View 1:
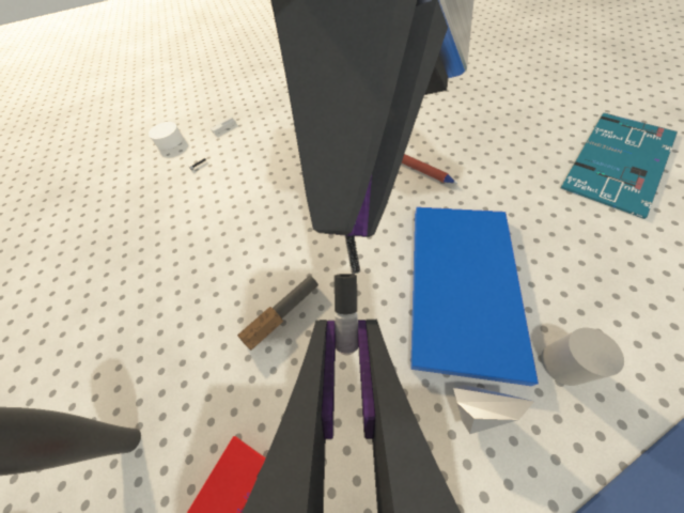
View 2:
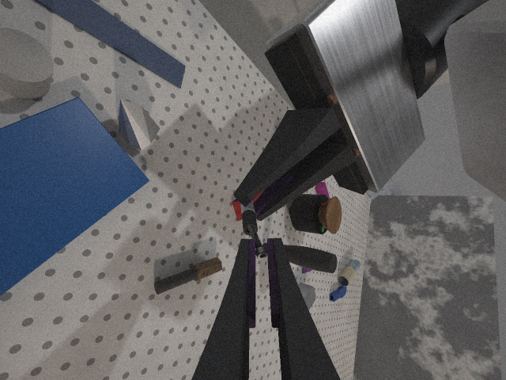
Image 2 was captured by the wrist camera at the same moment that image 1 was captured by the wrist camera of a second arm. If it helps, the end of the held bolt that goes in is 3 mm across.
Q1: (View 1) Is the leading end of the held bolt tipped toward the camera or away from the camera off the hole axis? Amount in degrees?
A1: 7° away
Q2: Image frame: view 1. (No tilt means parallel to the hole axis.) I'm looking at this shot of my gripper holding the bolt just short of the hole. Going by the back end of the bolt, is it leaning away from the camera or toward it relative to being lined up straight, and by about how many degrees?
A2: Toward the camera, 7°
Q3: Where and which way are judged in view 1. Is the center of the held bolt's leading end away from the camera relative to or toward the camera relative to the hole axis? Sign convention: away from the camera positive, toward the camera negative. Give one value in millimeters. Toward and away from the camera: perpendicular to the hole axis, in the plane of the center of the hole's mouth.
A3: -2.0
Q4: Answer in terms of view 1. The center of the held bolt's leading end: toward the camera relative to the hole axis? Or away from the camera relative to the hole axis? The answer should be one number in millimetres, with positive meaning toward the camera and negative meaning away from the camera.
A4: 2.0
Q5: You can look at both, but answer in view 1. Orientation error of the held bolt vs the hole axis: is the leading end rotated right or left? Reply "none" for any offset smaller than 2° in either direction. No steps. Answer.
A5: Right
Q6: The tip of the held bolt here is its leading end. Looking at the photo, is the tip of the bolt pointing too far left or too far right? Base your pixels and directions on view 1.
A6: It's pointing too far right.
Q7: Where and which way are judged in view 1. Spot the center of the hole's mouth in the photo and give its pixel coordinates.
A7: x=345, y=275
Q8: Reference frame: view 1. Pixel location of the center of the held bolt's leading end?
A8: x=356, y=272
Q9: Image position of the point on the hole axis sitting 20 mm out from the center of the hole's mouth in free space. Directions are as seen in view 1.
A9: x=344, y=207
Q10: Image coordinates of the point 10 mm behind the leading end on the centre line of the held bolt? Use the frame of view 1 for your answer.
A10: x=349, y=238
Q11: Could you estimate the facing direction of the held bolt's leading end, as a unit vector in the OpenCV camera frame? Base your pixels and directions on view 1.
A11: [0.18, 0.95, 0.26]
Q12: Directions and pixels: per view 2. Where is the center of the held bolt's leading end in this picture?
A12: x=250, y=226
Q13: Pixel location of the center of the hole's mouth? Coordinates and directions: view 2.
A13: x=250, y=230
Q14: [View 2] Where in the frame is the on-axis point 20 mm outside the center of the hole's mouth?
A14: x=255, y=265
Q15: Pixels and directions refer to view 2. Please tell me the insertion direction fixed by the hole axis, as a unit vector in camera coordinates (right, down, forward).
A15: [-0.11, -0.54, 0.83]
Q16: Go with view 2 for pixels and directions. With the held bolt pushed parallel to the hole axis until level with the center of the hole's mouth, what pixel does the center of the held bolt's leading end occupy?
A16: x=250, y=224
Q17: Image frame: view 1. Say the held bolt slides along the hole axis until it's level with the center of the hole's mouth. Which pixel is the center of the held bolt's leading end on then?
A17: x=356, y=276
